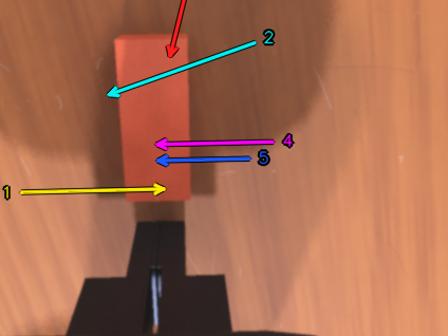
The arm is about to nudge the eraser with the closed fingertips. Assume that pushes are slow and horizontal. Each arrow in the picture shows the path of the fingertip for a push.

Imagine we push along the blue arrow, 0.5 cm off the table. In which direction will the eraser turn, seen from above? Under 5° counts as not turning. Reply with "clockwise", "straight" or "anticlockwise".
clockwise

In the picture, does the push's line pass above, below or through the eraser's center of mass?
Below it

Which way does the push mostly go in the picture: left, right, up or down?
left

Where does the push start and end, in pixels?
From [249, 158] to [158, 160]
